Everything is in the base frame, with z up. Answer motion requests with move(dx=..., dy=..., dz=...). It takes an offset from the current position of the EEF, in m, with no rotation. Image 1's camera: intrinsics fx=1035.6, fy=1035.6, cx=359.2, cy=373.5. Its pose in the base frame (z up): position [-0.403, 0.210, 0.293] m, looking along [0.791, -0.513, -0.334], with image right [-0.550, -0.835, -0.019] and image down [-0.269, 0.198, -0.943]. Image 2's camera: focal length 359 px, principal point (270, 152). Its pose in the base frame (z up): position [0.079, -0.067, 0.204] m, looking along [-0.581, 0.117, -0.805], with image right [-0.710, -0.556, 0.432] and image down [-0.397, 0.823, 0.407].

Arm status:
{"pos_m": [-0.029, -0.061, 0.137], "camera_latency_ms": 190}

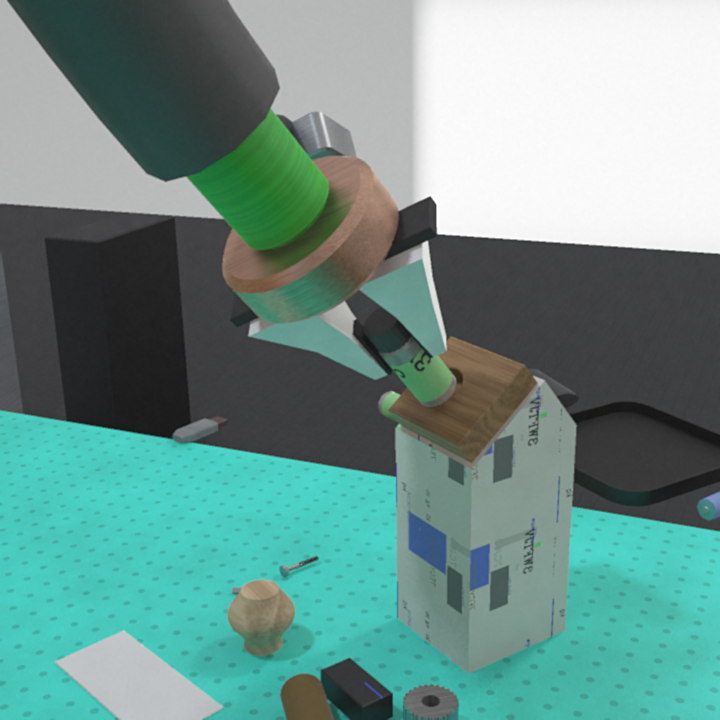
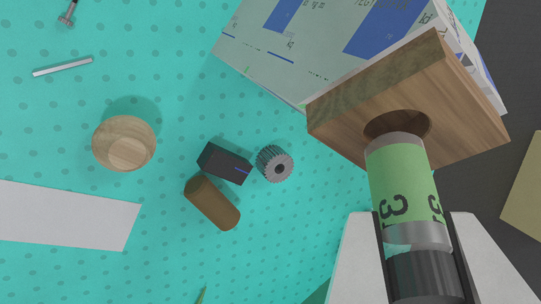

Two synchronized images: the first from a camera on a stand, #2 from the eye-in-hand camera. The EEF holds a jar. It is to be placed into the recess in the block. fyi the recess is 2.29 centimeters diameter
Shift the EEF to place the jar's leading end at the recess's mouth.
move(dx=0.004, dy=-0.004, dz=0.001)

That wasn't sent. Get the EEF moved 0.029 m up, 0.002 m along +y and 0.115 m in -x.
move(dx=-0.115, dy=0.002, dz=0.029)
